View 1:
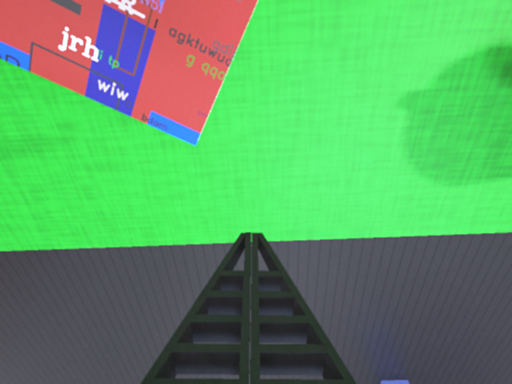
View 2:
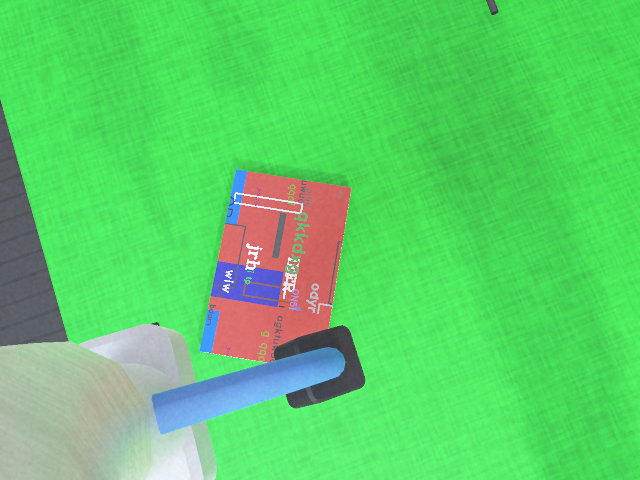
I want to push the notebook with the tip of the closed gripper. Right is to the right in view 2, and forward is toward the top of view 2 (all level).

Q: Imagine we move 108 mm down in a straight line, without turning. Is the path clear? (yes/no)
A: yes
